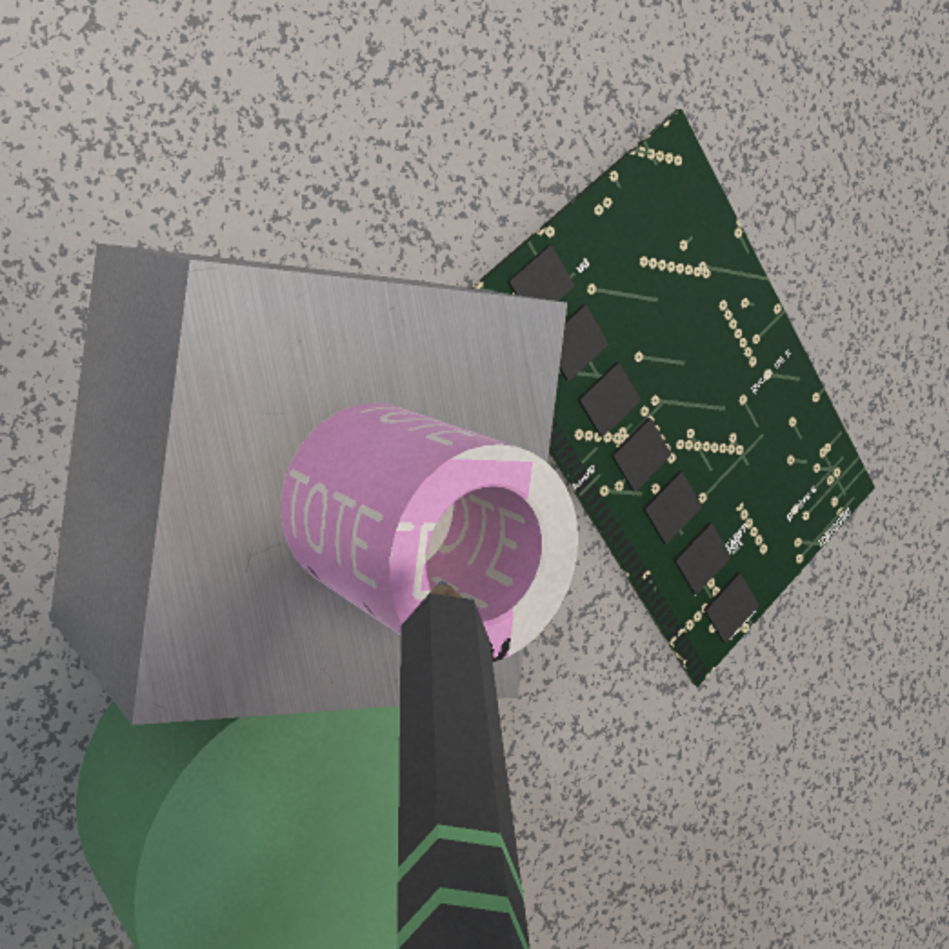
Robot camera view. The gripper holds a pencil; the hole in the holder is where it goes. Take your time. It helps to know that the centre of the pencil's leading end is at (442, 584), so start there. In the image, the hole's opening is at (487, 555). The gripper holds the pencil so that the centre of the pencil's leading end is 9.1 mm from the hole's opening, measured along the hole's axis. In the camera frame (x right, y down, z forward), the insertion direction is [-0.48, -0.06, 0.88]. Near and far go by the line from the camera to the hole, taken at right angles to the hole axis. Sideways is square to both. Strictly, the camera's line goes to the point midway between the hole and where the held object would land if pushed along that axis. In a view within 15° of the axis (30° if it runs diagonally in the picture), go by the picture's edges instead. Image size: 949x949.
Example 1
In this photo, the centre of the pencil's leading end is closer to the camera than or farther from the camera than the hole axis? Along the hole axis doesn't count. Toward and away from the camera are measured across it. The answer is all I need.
closer

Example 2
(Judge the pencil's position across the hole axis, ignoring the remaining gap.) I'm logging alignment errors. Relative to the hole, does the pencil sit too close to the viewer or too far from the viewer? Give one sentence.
It sits too close to the viewer.

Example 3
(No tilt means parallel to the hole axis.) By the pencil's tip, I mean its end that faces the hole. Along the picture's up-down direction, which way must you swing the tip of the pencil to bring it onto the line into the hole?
Downward

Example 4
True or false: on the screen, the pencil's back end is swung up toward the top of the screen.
False

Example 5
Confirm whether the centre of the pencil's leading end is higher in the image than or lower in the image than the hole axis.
lower

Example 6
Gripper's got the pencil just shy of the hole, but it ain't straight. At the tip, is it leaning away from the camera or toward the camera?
Away

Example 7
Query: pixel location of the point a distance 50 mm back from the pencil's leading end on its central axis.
(462, 914)

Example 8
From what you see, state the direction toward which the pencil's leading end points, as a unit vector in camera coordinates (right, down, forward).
[0.01, -0.18, 0.98]

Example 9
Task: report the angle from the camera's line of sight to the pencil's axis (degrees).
25°

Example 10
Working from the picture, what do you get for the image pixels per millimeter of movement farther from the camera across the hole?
7.1

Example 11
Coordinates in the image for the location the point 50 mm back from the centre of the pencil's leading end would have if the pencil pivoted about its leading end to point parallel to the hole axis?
(805, 786)

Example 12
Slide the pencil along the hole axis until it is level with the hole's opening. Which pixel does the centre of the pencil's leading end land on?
(400, 561)
